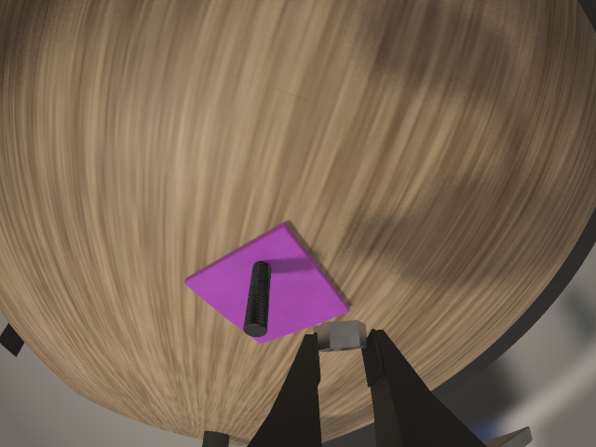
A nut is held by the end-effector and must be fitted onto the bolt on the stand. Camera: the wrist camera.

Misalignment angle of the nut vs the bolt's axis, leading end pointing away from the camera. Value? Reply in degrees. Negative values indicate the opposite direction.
-24
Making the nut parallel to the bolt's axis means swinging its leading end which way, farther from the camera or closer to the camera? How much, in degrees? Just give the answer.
Farther, 24°
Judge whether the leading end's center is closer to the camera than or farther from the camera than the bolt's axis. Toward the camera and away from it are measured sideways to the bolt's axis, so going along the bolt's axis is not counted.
Closer
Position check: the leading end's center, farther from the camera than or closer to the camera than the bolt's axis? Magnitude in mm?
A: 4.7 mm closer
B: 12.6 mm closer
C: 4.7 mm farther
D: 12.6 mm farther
B
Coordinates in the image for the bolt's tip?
[255, 331]
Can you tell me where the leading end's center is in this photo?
[339, 325]
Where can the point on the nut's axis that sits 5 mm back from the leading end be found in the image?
[340, 339]
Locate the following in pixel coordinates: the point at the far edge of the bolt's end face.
[256, 337]
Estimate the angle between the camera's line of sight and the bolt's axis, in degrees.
57°
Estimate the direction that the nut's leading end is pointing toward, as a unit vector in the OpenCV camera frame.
[0.00, -0.83, 0.55]
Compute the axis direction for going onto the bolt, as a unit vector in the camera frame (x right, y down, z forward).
[0.00, -0.53, 0.85]
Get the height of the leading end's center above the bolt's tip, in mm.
7.1 mm
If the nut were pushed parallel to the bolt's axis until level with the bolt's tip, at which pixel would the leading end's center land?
[336, 309]
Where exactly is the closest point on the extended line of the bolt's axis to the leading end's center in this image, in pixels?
[253, 346]
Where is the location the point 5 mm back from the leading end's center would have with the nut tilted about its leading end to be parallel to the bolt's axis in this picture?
[341, 337]
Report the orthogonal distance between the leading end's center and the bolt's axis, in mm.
33.8 mm
